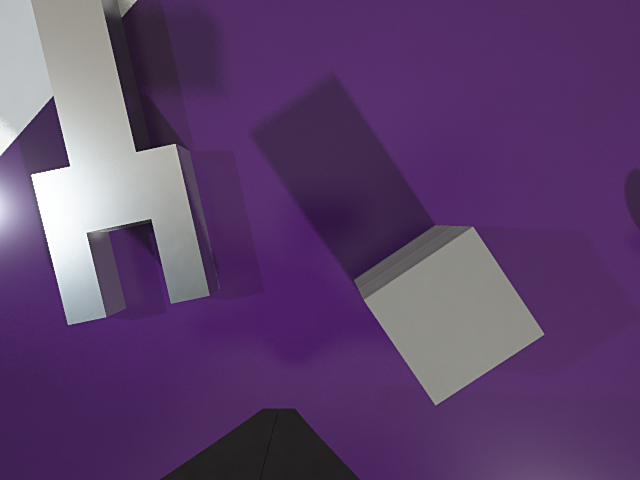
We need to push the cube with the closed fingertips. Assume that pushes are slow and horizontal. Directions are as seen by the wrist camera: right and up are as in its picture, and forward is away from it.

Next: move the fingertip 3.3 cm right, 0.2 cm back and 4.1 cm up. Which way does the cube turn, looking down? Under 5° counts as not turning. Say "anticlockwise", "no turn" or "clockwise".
clockwise

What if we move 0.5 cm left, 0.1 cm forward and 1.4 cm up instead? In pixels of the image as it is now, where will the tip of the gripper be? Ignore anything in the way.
[265, 376]

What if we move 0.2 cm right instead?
[285, 421]

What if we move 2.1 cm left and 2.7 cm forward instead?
[232, 388]

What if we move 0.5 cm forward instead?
[280, 414]

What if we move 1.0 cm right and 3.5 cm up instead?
[309, 313]

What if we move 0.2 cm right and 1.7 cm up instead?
[284, 368]
